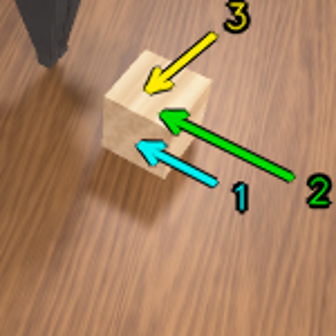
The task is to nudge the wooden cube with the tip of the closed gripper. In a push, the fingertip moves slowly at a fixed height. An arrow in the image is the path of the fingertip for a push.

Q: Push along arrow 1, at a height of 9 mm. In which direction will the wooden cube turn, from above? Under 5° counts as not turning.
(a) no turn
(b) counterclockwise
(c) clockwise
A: c
